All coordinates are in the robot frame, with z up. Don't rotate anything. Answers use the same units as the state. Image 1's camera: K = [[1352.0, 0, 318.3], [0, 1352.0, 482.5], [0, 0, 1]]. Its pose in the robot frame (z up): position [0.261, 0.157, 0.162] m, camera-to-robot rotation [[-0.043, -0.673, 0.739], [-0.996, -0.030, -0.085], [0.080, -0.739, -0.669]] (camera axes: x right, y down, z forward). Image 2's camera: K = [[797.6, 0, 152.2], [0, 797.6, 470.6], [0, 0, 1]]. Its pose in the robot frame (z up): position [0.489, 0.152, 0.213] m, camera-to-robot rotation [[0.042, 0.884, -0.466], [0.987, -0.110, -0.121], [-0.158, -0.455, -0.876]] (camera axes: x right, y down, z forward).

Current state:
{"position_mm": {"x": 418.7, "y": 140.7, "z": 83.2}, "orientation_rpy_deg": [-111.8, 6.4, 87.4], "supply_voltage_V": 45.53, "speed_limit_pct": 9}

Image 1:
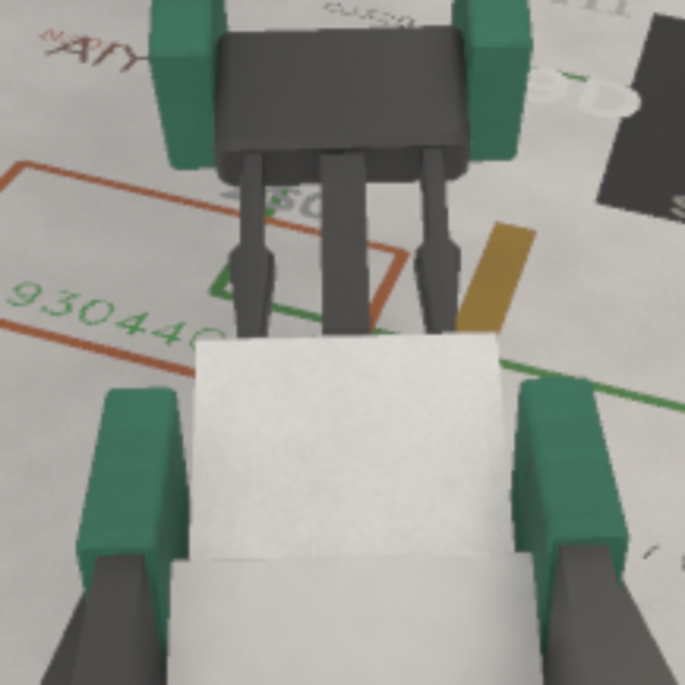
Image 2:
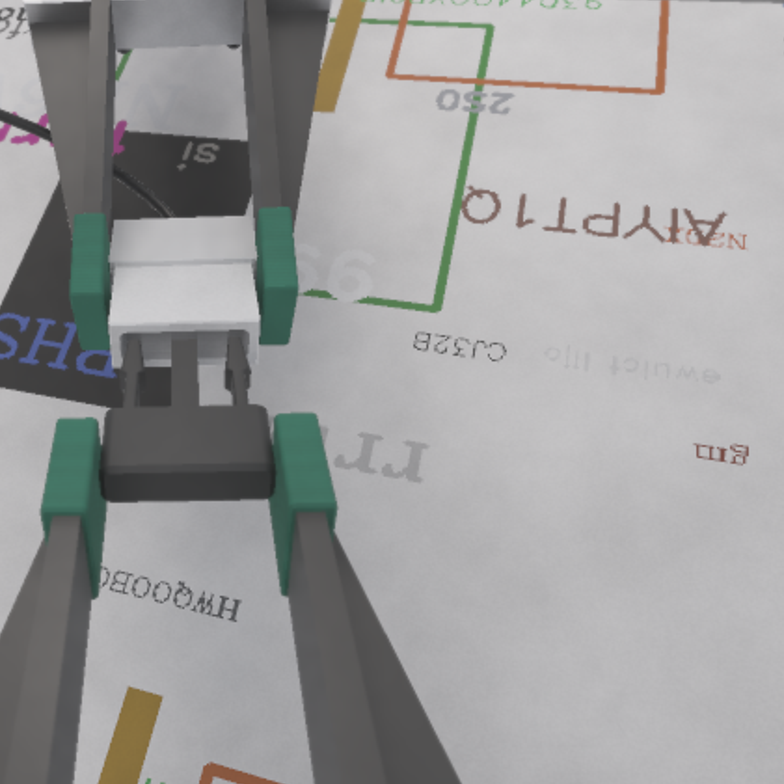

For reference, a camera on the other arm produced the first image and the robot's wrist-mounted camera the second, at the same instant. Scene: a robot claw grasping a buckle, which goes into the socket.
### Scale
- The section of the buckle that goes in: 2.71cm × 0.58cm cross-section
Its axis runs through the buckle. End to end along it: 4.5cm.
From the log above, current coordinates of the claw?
{"x": 418.7, "y": 140.7, "z": 83.2}
